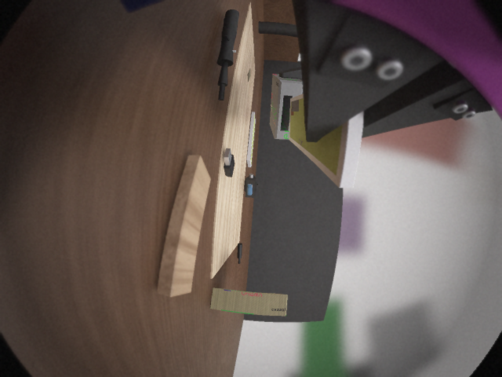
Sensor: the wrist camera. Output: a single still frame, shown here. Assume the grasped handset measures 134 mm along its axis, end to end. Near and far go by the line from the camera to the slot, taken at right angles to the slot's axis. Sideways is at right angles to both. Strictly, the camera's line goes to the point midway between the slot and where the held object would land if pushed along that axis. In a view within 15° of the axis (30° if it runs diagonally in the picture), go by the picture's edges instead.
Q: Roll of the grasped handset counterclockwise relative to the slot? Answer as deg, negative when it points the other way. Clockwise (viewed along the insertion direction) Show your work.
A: Across its tip, its midline runs from [292, 139] to [293, 99]
Matched to the slot, that would run from [291, 139] to [293, 99]
So it's rolled about 1° counterclockwise
Answer: 1
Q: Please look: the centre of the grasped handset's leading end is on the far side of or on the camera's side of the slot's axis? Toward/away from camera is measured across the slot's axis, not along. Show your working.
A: Tip at [292, 119], slot at [286, 113]
Gap along the axis ≈ 34.2 mm
Pushed straight in, it lands at [286, 109]
Its miss has a component of 3.7 px towards the camera
Scale that way ≈ 0.72 px/mm
Offset = 3.7 / 0.72 = 5.1 mm
Answer: Camera's side
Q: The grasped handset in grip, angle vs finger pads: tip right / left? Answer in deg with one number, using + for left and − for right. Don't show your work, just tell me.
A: -2
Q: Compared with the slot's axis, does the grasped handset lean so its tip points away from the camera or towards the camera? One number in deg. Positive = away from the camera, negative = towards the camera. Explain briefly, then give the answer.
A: Tip at [292, 119]
50 mm back along its center line: [304, 121]
If it were straight, that would be at [306, 141]
The difference has a component of 16.1 px towards the camera
At about 1.0 px/mm, that's 16.1 / 1.0 = 16.1 mm
Its tail end leans asin(16.1 / 50) = 19° that way, so its tip points away from the camera
Answer: 19
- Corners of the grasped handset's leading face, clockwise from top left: [290, 99], [296, 99], [295, 139], [289, 139]
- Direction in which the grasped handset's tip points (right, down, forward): [0.03, -0.41, 0.91]
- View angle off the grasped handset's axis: 11°
